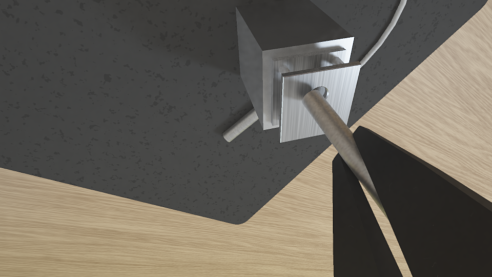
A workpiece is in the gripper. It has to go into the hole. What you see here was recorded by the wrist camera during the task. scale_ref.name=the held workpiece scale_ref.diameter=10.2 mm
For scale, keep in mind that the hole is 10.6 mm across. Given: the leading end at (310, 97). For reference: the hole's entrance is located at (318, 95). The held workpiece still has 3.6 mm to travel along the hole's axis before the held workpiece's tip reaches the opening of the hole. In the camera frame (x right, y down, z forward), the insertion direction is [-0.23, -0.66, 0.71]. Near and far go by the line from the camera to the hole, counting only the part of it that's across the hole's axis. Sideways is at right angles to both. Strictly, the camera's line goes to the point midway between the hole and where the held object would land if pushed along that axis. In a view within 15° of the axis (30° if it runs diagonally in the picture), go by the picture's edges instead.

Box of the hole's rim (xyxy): [308, 87, 327, 104]
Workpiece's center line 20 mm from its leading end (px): (332, 125)
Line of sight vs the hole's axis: 43°
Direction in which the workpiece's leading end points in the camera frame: [-0.40, -0.74, 0.54]
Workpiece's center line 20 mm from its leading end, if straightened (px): (327, 121)
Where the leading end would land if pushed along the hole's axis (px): (308, 93)
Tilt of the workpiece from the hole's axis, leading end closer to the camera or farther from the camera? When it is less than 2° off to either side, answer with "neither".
Closer
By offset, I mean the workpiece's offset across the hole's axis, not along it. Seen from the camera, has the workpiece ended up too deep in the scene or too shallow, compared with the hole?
Too shallow
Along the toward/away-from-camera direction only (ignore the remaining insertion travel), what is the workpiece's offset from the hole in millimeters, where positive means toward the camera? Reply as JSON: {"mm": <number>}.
{"mm": 5}
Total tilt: 15°
